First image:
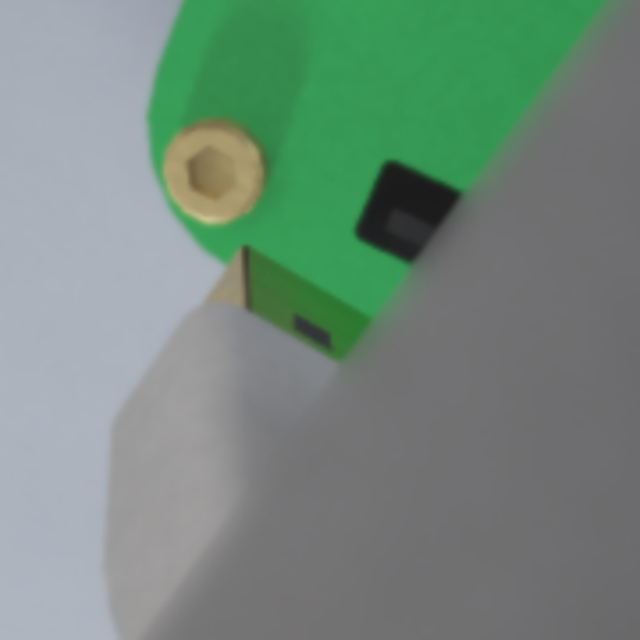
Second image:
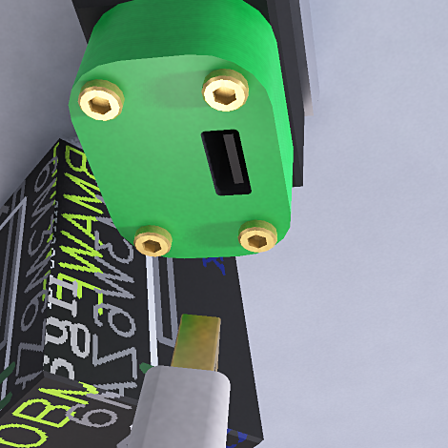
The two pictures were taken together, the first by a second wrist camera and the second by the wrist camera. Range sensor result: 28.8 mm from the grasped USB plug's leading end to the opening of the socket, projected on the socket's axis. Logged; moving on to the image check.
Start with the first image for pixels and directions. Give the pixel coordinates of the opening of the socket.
[469, 244]
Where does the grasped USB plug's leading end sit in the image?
[327, 343]
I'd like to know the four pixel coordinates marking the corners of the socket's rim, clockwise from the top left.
[385, 154], [589, 251], [550, 331], [350, 236]
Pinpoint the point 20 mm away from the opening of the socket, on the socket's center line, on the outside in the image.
[407, 340]
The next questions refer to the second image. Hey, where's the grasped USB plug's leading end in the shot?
[199, 355]
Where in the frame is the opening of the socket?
[226, 163]
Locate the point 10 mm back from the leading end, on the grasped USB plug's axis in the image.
[188, 419]
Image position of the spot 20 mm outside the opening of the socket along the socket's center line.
[212, 279]
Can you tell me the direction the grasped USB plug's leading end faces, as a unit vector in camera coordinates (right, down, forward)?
[0.08, -0.45, 0.89]
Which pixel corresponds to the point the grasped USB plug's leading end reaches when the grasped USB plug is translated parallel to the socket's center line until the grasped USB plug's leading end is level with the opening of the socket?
[221, 178]
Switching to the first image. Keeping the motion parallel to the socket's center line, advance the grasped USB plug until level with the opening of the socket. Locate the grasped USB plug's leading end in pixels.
[433, 203]
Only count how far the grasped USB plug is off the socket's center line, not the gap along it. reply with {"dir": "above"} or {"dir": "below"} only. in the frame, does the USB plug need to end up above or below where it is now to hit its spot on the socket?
{"dir": "below"}
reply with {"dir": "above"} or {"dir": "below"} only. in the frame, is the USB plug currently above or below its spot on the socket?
{"dir": "above"}
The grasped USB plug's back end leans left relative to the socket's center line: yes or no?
No
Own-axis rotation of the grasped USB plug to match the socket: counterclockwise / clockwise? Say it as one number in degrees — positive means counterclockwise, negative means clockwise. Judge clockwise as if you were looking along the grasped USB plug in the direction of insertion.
11
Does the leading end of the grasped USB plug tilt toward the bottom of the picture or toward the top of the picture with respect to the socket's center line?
Up
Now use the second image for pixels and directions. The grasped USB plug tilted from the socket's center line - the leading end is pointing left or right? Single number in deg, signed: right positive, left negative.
2
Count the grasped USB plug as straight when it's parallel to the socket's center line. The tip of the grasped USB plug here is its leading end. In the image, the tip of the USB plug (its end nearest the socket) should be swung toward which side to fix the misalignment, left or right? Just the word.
left
